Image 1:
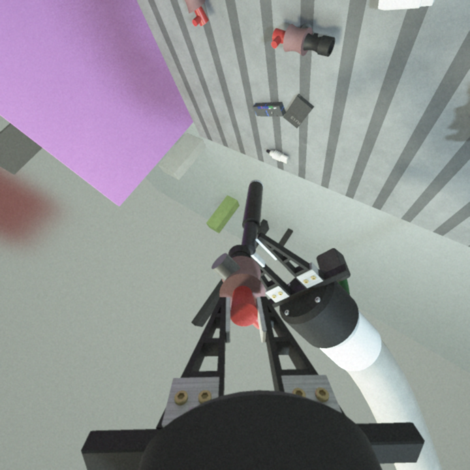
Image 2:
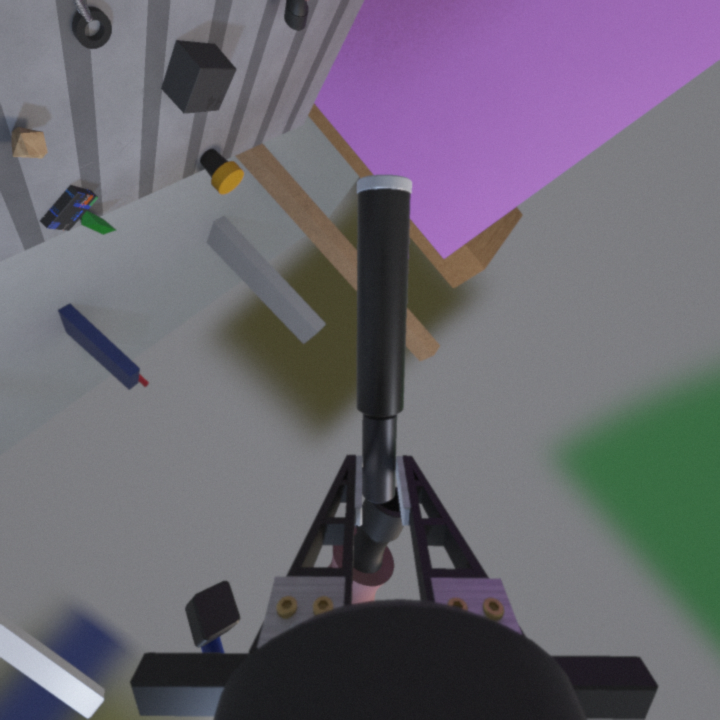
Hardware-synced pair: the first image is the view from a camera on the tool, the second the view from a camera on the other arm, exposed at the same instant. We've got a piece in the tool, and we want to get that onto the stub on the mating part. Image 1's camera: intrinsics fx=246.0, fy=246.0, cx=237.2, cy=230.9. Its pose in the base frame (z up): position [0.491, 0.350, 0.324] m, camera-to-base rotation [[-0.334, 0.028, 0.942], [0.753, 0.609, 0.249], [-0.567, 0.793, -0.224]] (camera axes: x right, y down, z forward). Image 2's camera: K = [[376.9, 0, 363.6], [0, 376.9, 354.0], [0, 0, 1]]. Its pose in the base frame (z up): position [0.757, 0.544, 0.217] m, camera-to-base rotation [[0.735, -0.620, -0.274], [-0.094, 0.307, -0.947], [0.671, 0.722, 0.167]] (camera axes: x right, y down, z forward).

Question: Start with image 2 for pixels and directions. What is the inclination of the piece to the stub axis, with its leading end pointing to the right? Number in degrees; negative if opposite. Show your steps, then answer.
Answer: Leading end at x=390, y=498
30 mm back along its center line: x=365, y=551
If it were straight, that would be at x=388, y=562
The difference has a component of 23.8 px to the left
At about 2.33 px/mm, that's 23.8 / 2.33 = 10.2 mm
Its tail end leans asin(10.2 / 30) = 20° that way, so its leading end points to the right
Answer: 20

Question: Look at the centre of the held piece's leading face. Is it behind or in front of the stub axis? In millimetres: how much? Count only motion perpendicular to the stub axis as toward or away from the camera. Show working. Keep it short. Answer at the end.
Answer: Image 2: leading end at x=390, y=498, stub at x=378, y=496
Image 1: leading end at x=239, y=254, stub at x=247, y=251
Let g be the gap along the axis, d the offset away from image 2's camera, and s the offset to the right in image 2
s ≈ 5.0 mm
In image 2 it looks 0.6 mm out along the axis: 0.84 g - 0.54 d + 0.01 s = 0.6
In image 1 it looks -6.8 mm across the axis (right is positive): -0.8 d - 0.61 s = -6.8
Solving: g = 3.7 mm, d = 4.7 mm
Answer: Behind, 4.7 mm

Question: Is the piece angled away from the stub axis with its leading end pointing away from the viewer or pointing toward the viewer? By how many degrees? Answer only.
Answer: Toward, 7°
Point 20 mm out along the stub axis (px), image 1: x=245, y=269
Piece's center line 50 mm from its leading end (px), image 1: x=241, y=287
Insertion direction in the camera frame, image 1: [0.12, -0.62, 0.77]
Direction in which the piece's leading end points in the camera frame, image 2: [0.34, -0.88, -0.33]
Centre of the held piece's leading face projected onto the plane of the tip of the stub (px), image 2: x=390, y=490
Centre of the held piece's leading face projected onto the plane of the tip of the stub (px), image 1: x=239, y=251
